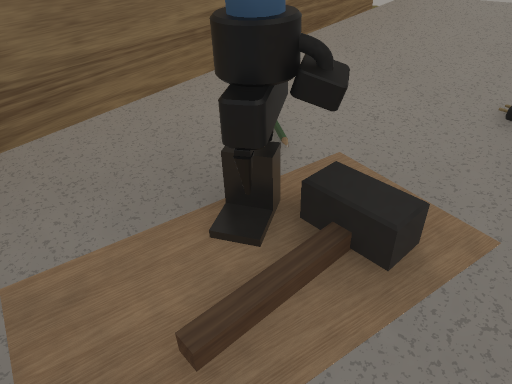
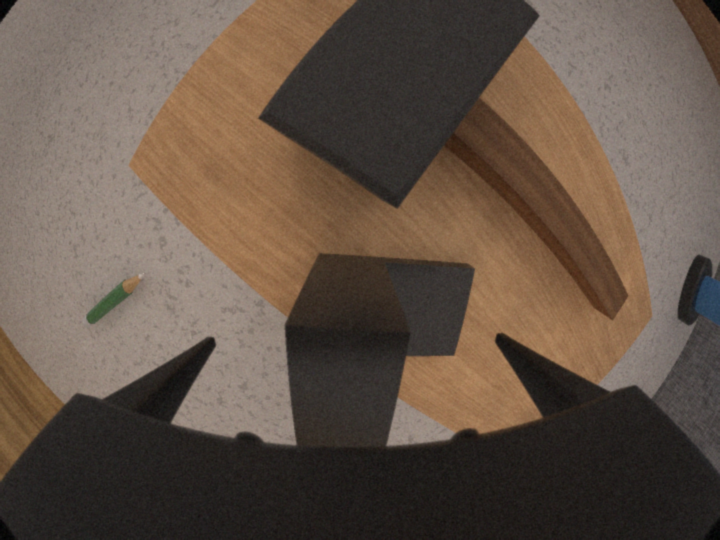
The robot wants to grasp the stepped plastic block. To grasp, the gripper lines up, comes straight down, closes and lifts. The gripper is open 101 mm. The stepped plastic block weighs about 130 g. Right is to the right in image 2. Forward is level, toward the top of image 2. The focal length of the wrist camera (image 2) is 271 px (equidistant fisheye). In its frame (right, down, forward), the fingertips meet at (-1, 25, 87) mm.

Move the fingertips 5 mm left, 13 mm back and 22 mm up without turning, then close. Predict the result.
The fingers miss it, and close on air.
